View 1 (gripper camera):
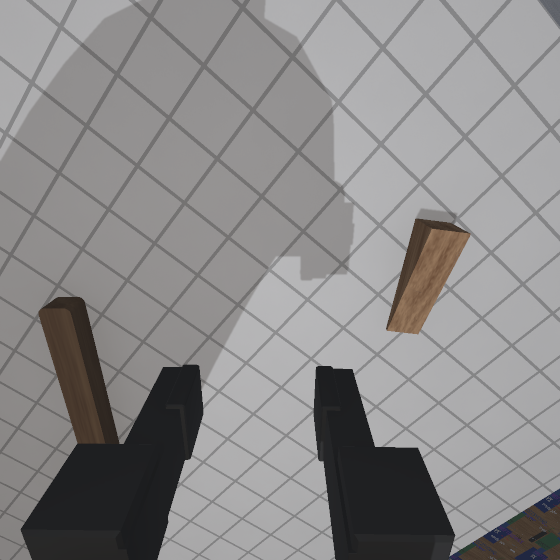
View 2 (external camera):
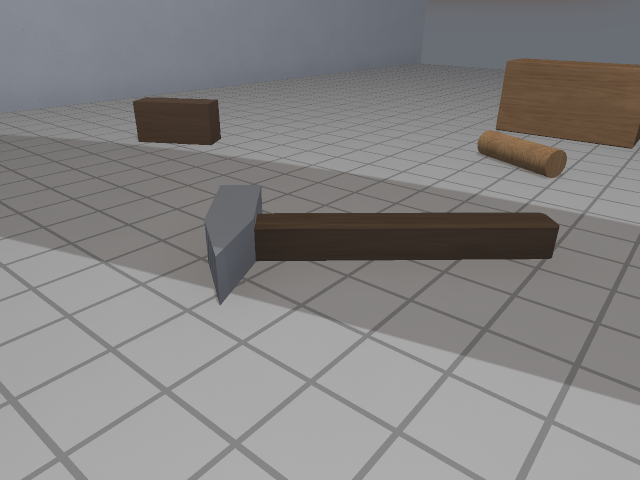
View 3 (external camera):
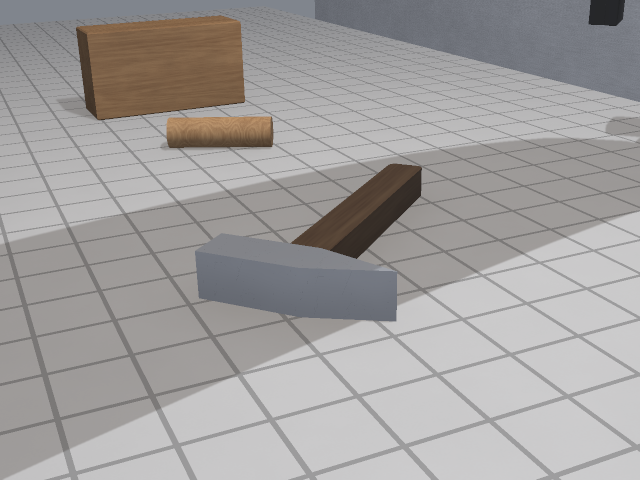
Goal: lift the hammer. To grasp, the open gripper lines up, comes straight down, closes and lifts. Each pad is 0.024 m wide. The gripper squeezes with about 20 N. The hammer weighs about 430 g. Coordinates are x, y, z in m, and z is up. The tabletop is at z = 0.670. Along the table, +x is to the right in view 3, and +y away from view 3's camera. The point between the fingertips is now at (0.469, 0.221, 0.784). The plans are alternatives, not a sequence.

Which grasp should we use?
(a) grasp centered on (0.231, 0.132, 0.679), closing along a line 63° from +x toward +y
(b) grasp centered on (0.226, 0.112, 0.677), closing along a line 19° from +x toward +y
(a)

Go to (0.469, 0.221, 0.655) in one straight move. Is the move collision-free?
No

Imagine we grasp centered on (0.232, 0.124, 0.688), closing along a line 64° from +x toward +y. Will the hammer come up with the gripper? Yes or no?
Yes

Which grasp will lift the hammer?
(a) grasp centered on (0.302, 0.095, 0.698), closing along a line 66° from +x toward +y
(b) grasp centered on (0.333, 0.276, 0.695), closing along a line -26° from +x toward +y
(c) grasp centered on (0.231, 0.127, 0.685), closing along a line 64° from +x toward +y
(c)

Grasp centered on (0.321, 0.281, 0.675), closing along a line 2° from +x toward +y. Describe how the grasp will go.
It swings in the fingers, since they grip too far from its center of mass.

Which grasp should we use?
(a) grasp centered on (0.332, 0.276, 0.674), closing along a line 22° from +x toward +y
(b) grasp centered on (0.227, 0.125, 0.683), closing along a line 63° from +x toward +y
(b)
